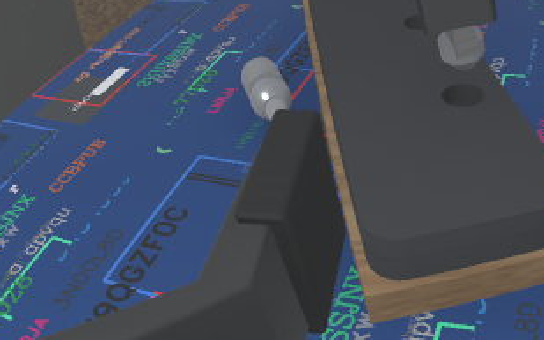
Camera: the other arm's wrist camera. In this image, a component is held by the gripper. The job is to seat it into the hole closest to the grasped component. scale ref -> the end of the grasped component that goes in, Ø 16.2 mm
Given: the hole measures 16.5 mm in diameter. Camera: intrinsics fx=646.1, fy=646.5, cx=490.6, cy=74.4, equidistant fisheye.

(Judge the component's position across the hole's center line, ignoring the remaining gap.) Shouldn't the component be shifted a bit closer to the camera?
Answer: Yes
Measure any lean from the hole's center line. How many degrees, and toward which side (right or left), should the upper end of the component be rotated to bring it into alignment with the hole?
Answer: 9° to the right
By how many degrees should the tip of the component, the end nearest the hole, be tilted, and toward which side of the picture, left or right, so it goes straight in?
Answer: 9° to the left
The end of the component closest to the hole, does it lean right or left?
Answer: It leans right.
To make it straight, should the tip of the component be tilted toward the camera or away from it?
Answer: The tip should be tilted 4° toward the camera.
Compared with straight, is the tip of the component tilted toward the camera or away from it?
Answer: The tip is tilted 4° away from the camera.
